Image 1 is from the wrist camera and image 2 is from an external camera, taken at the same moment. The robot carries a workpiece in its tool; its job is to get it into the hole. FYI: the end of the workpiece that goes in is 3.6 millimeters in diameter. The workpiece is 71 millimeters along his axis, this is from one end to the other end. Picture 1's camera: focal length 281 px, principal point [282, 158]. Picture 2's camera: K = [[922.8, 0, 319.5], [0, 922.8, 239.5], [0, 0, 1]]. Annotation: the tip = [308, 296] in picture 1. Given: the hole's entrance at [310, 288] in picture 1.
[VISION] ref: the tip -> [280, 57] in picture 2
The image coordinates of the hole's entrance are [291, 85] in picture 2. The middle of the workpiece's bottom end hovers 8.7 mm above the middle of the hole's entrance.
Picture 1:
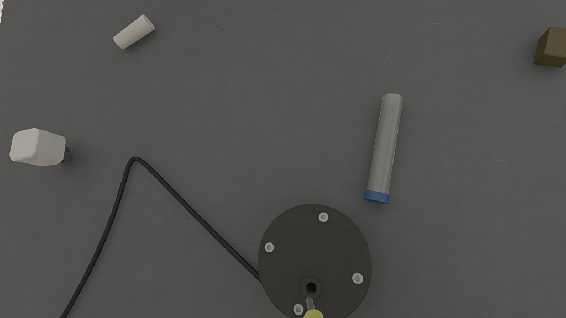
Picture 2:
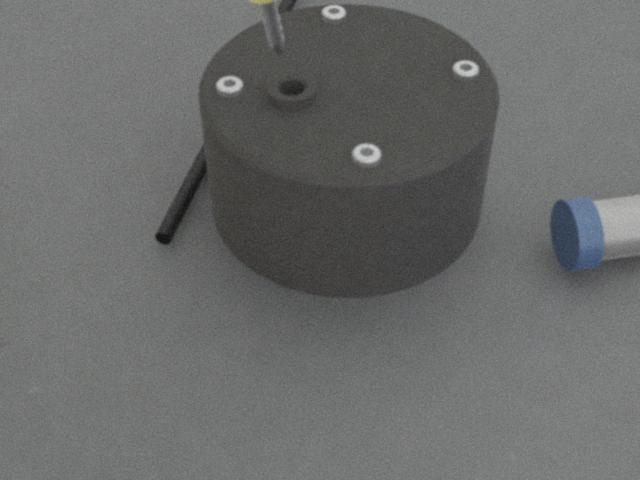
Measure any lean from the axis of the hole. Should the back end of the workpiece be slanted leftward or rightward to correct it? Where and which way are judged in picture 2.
It should be slanted rightward.

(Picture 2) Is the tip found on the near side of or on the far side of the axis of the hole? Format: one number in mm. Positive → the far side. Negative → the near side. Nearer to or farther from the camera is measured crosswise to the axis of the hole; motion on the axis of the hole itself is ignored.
-0.9

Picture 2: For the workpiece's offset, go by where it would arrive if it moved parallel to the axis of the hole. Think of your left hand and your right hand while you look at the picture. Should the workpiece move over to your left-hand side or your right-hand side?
It should move over to the right-hand side.

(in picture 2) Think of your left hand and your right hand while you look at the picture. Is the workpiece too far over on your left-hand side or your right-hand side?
It's too far over on the left-hand side.

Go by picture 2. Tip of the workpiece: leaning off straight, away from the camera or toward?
Away
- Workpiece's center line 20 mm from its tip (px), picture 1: [312, 314]
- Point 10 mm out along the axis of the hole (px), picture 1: [308, 291]
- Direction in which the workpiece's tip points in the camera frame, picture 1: [-0.01, 0.02, 1.00]
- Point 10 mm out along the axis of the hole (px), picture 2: [290, 50]
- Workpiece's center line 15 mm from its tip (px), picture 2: [270, 15]
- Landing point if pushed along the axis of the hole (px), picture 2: [281, 88]
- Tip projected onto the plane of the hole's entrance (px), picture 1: [311, 292]

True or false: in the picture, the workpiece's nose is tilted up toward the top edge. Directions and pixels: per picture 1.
True

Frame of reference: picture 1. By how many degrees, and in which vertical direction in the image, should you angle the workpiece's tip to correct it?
13° down
